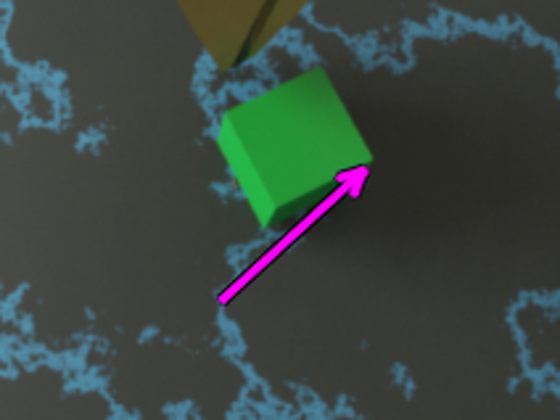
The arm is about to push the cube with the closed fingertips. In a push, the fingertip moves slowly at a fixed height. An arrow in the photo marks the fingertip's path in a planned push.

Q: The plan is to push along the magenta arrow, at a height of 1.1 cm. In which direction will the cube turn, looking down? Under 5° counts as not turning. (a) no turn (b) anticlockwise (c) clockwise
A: b
